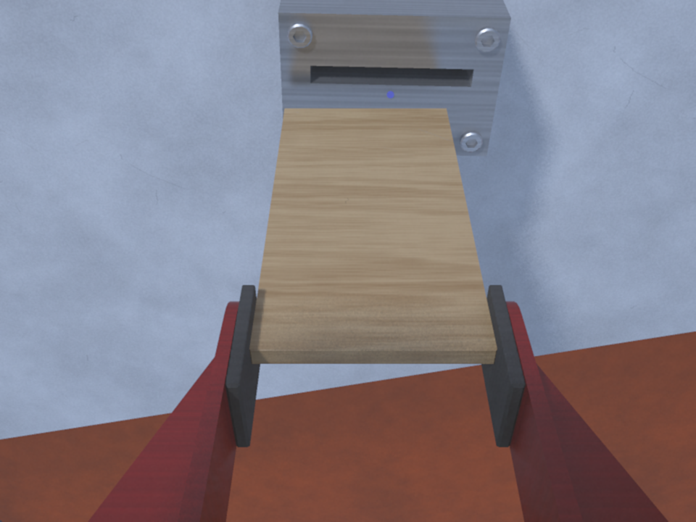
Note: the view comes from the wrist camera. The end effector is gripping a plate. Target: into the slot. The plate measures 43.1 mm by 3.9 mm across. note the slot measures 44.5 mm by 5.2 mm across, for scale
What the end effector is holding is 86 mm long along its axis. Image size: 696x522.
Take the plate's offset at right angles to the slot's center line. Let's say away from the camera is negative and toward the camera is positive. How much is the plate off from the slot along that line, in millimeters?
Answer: -5.5 mm
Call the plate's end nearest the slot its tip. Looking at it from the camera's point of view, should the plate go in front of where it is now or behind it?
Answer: front
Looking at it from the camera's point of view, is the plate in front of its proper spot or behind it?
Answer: behind
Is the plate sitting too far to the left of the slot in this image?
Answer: Yes
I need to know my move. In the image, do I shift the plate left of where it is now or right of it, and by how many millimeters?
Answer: Right of it, 7.7 mm
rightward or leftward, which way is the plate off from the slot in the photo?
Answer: leftward
